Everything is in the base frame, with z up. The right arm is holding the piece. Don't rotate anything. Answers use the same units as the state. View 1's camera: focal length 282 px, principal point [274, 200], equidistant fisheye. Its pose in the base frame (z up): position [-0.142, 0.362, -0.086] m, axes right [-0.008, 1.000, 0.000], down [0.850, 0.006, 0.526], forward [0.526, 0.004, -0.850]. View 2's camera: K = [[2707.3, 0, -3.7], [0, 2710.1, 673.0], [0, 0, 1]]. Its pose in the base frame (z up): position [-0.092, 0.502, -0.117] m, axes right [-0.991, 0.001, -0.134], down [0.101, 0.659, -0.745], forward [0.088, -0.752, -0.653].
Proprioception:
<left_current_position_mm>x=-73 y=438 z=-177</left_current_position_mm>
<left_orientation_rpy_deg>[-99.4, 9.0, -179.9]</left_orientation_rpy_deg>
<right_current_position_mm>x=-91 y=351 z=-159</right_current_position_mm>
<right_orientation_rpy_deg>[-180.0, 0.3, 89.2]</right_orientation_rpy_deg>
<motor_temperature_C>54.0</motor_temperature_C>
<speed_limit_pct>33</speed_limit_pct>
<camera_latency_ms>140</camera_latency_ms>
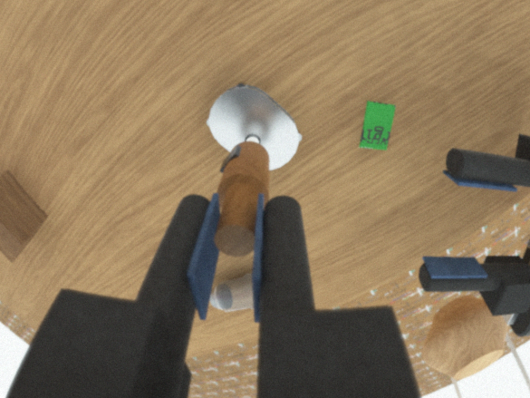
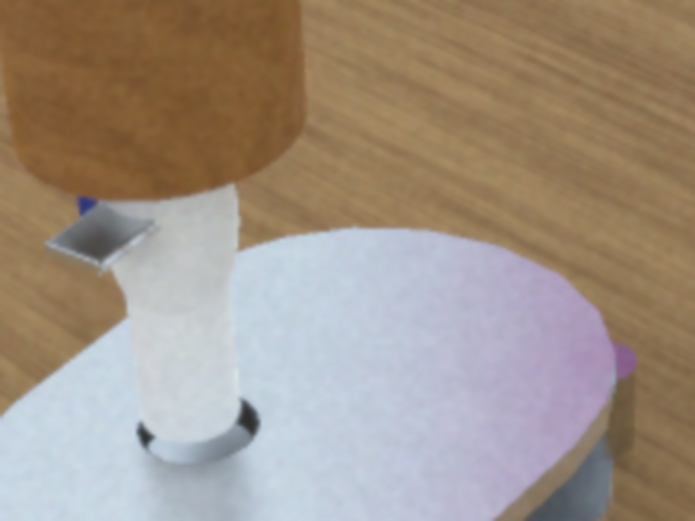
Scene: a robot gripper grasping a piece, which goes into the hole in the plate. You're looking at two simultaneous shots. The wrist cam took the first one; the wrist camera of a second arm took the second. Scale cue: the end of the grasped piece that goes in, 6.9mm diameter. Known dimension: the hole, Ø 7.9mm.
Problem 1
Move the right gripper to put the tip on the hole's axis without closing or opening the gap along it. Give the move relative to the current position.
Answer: x=0 y=0 z=0
